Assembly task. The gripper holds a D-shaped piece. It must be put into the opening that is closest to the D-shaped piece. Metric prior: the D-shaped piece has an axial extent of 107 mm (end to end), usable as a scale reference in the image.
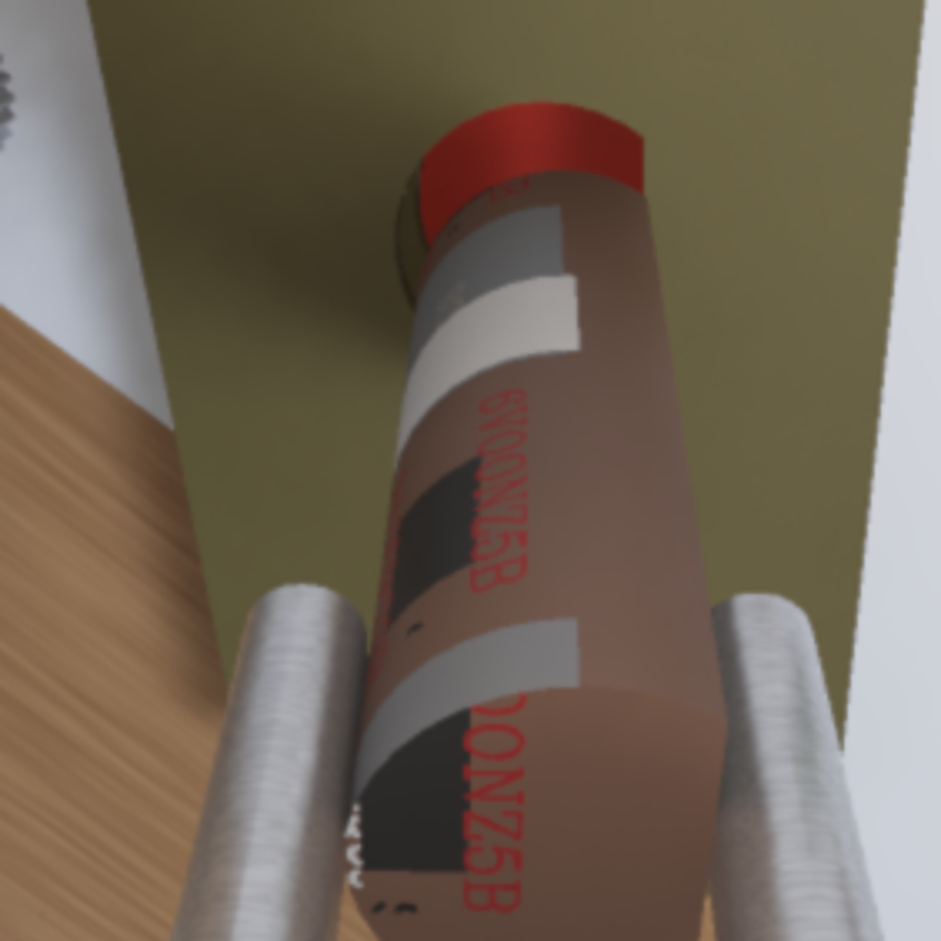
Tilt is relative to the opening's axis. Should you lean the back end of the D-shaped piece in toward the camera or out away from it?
away
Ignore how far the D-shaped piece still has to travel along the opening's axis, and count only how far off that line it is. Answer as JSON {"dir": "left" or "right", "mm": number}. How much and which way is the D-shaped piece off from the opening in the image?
{"dir": "right", "mm": 3}
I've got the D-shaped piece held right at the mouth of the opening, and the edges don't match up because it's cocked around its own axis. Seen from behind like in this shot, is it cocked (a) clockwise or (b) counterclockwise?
a
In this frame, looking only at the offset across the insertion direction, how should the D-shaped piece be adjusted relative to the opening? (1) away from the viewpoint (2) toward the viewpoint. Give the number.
2
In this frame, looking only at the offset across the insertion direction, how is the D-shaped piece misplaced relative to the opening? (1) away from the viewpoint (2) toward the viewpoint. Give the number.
1
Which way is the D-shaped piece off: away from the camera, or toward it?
away
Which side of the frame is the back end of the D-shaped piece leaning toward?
Right
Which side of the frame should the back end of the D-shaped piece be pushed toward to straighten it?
Left
